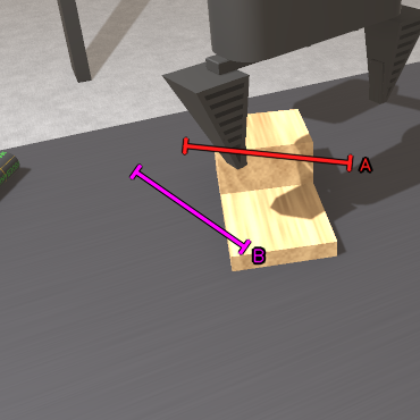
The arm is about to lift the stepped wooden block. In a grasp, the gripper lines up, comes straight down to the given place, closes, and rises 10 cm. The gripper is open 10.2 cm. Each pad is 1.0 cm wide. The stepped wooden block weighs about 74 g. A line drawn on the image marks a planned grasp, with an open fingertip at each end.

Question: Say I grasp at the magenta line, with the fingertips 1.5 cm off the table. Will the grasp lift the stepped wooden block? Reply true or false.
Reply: false
